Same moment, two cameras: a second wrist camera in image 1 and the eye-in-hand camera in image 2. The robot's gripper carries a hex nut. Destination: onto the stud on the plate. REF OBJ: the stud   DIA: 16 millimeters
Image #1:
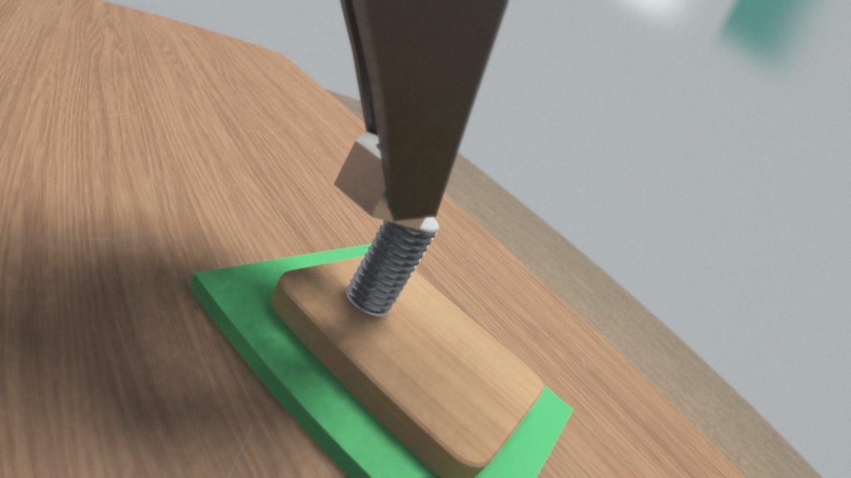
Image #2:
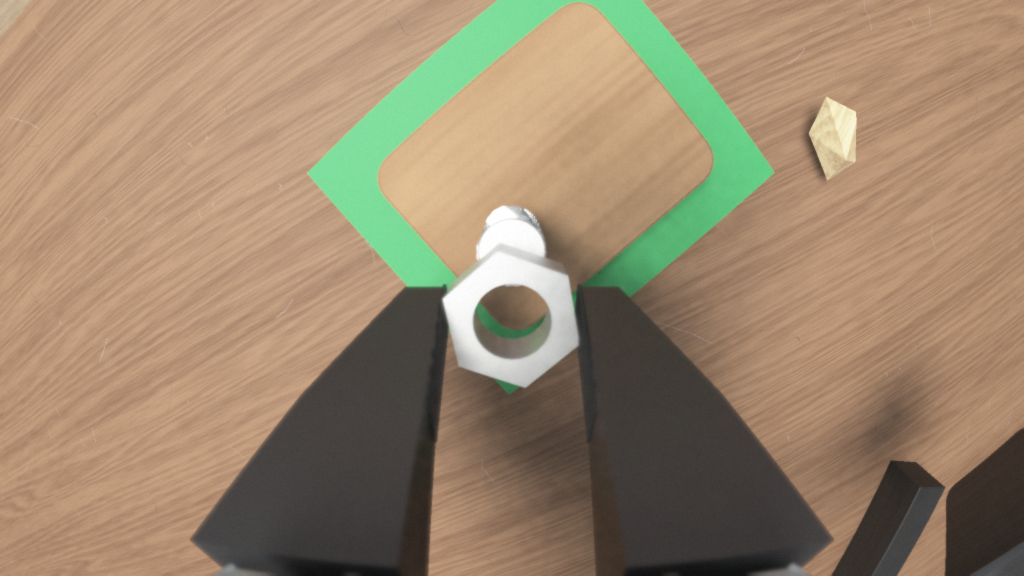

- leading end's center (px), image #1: [380, 199]
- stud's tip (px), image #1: [416, 214]
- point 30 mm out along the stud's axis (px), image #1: [469, 125]
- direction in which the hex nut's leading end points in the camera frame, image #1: [-0.48, 0.80, 0.36]
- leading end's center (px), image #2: [512, 305]
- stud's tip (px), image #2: [511, 252]
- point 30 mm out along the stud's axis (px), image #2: [511, 281]
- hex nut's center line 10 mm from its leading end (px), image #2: [512, 317]
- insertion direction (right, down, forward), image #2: [0.00, -0.23, 0.97]
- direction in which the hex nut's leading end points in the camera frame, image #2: [0.00, -0.23, 0.97]
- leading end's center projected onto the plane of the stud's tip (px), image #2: [512, 304]
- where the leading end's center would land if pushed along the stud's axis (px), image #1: [379, 200]
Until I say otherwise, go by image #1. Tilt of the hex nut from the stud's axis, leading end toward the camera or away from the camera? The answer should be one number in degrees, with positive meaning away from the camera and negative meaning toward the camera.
0
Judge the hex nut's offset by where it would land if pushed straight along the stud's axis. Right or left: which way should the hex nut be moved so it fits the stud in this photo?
right
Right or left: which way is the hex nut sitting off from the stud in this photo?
left
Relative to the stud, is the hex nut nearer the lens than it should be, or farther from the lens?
Nearer
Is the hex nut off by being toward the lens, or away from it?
Toward the lens, 4.5 mm.
